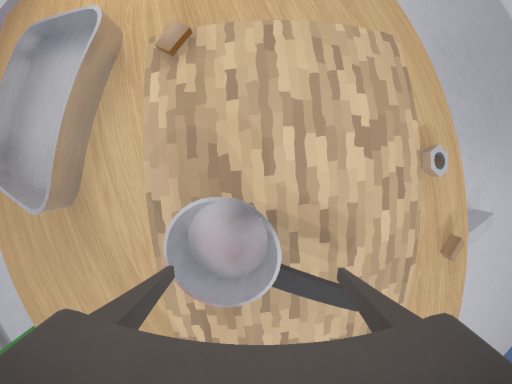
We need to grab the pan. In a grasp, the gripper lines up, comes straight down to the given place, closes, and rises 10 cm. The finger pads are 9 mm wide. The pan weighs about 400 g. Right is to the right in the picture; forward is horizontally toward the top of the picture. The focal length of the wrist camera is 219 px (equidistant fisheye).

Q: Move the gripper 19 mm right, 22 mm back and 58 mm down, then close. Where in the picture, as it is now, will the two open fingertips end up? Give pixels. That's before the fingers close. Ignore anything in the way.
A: (219, 267) and (332, 266)

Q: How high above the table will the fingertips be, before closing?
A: 64 mm

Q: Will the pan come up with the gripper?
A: No.
